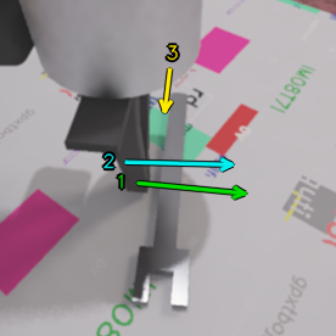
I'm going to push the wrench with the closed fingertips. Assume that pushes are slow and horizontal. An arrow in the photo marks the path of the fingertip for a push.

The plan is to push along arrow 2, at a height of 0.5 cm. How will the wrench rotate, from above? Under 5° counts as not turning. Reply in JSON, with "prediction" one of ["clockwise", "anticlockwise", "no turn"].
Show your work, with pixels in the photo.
The push goes from [126, 162] to [231, 164].
In the photo, it goes mostly right.
The center of mass is at [170, 189].
The push's line passes above the center of mass.
Pushing right, above the center of mass, turns it clockwise.
Answer: {"prediction": "clockwise"}
